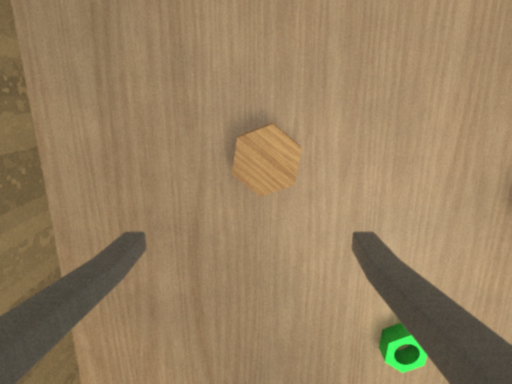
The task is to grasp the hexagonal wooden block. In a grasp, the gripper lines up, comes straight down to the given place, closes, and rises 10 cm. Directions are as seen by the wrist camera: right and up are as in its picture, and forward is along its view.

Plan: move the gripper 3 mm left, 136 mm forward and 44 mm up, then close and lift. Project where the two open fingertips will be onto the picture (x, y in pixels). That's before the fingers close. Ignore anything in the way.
(193, 167) and (302, 167)

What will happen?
It's held firmly, and lifts cleanly.

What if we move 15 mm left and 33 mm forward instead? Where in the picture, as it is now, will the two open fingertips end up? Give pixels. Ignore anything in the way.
(139, 232) and (308, 232)

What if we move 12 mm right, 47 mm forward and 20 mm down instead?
(192, 262) and (350, 263)

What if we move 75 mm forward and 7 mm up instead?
(181, 214) and (319, 214)

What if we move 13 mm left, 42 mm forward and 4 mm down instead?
(147, 237) and (309, 237)

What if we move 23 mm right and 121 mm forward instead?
(222, 219) and (337, 219)

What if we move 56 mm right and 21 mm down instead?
(266, 285) and (475, 287)

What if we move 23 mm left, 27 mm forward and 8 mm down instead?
(118, 248) and (293, 248)

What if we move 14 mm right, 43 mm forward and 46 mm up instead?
(194, 151) and (355, 150)
